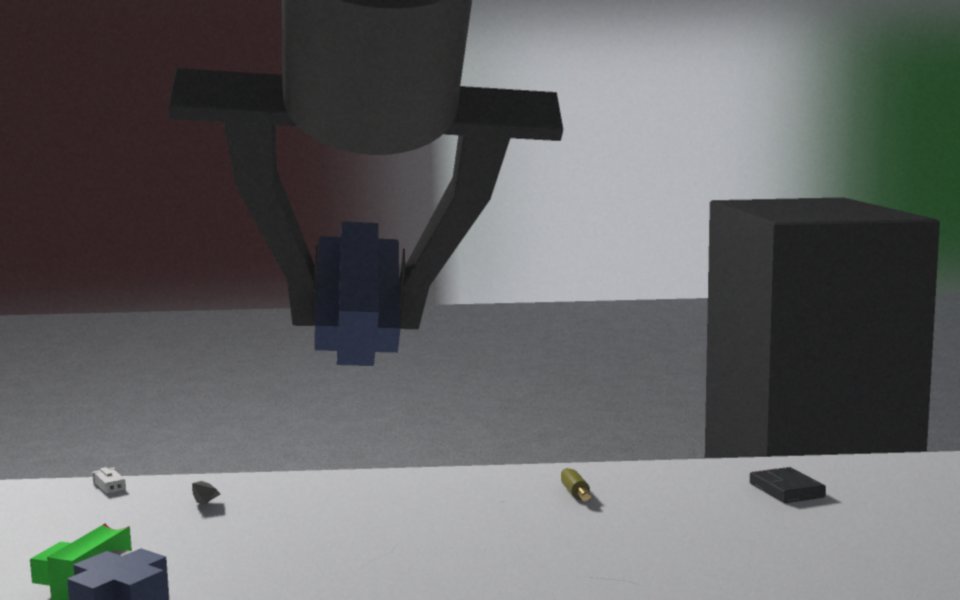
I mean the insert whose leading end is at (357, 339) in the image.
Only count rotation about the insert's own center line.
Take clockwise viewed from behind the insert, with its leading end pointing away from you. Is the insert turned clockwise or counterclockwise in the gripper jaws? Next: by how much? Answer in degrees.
0.0°

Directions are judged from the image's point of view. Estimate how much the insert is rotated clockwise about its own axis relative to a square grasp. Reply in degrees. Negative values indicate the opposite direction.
0.0
